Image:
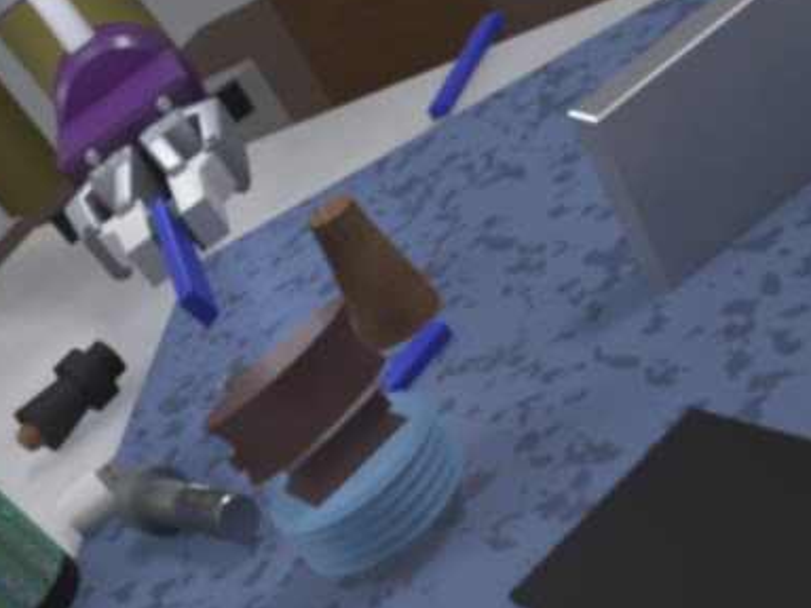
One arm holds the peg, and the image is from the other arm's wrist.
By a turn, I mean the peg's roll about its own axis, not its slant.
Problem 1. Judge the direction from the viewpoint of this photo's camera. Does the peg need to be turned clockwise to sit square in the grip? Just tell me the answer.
yes
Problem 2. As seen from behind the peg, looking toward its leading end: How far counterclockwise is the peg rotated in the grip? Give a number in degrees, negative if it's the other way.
-12.9
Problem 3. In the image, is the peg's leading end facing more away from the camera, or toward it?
toward
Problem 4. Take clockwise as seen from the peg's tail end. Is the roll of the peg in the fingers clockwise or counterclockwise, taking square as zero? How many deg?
12.9° clockwise
